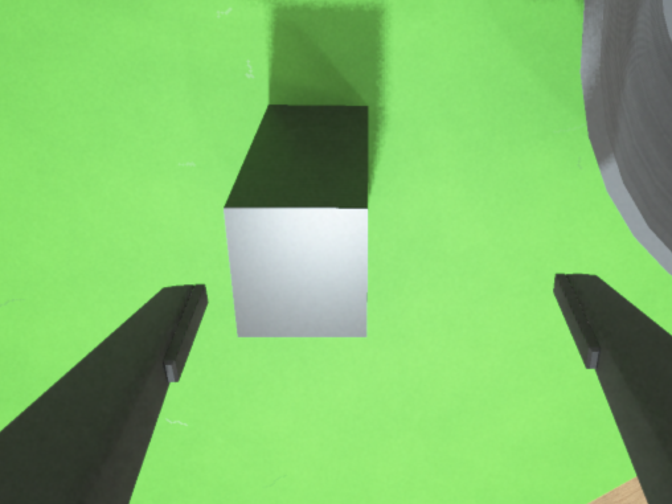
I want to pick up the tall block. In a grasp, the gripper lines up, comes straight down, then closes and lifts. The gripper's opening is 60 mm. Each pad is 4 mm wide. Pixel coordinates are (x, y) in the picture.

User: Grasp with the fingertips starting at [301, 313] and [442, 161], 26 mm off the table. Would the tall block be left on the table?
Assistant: Yes
